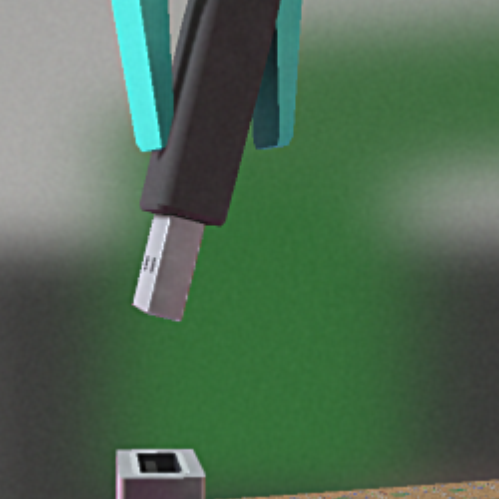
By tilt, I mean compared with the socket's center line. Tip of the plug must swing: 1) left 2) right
2
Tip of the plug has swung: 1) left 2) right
1
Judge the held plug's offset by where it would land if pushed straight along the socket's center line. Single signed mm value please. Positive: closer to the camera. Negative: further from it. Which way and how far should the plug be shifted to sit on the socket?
3.5
